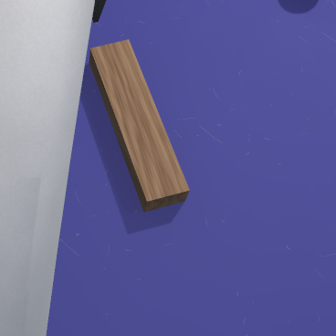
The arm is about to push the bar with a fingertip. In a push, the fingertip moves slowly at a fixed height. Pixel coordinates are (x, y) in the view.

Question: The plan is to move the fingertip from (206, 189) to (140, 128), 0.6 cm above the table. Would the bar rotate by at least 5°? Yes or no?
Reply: Yes
